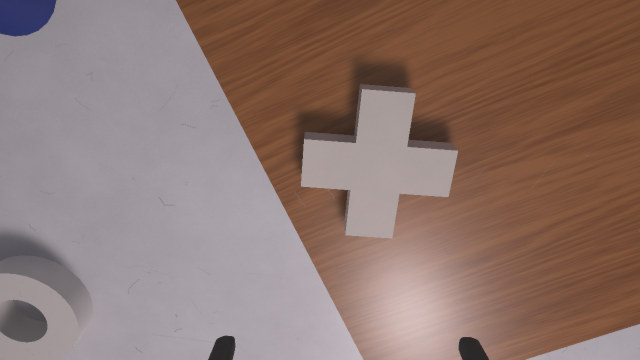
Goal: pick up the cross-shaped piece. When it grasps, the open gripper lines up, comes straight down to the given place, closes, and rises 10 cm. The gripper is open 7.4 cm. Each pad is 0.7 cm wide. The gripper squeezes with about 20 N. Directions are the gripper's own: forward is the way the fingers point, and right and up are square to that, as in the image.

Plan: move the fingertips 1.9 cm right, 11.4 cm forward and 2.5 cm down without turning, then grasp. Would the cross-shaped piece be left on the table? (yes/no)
yes
